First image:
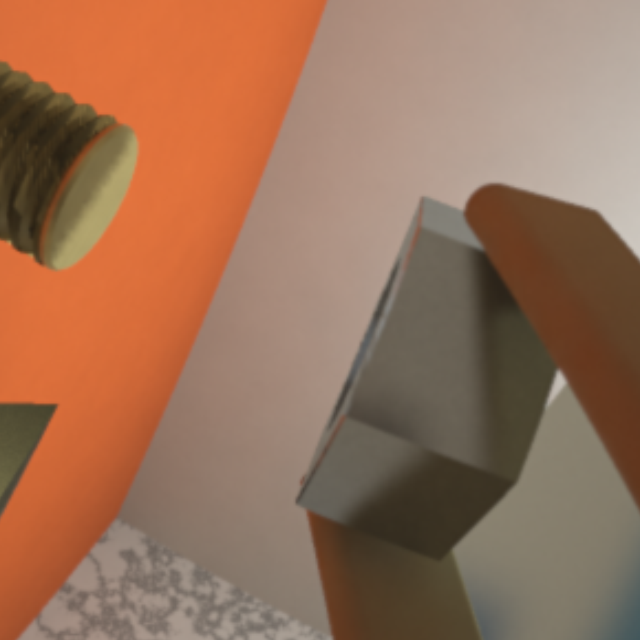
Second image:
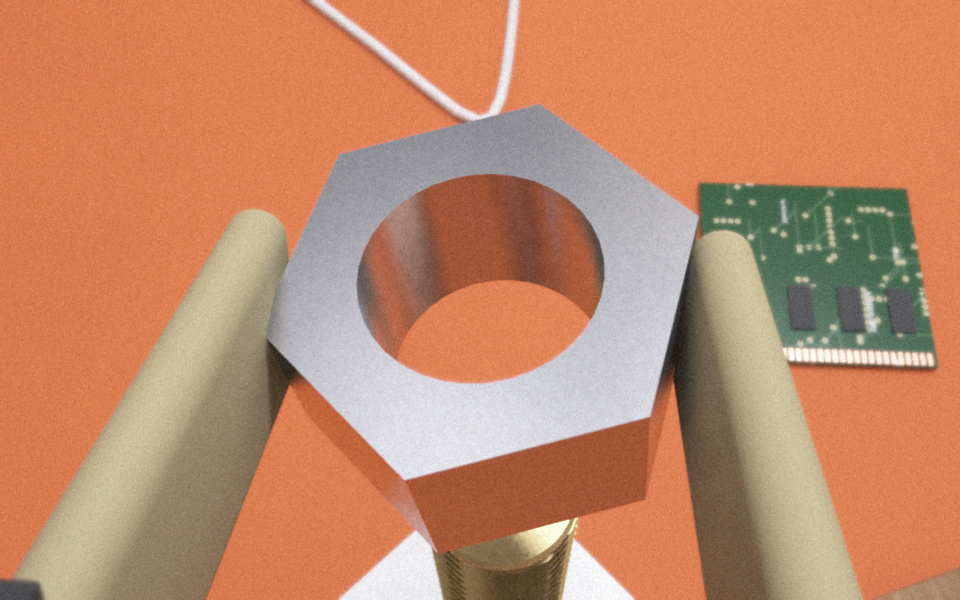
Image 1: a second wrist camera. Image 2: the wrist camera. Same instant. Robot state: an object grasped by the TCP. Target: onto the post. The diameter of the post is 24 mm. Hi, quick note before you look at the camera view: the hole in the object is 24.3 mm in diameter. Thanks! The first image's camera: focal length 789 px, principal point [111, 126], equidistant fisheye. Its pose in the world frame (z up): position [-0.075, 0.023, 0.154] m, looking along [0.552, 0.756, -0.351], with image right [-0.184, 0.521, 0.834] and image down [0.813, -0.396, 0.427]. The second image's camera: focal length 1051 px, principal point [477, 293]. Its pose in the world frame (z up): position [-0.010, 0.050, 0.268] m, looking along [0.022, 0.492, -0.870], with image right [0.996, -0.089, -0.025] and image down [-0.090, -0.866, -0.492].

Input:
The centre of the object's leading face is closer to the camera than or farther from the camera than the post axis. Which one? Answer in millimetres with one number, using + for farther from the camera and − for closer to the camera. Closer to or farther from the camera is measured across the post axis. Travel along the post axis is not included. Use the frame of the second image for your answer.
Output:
0.1

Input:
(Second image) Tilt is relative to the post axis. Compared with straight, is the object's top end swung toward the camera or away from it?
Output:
The top end is swung away from the camera.

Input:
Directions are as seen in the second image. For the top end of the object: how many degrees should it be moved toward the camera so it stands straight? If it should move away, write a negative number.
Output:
+3°

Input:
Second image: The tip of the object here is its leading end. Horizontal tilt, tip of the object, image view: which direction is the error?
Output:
Right

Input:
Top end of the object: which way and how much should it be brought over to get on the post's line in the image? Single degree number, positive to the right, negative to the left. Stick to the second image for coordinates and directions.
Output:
5°
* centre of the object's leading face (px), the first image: [364, 345]
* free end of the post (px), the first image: [96, 201]
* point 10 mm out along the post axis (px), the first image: [157, 234]
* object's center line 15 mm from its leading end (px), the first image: [469, 386]
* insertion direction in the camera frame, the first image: [-0.83, -0.43, 0.35]
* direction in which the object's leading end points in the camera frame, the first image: [-0.87, -0.33, 0.35]
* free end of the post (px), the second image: [501, 490]
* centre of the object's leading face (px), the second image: [499, 370]
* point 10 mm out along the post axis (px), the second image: [500, 467]
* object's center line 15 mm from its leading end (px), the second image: [485, 301]
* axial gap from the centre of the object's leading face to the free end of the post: 41.6 mm
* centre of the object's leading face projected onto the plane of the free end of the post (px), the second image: [501, 490]
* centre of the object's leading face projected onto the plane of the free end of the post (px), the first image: [96, 201]
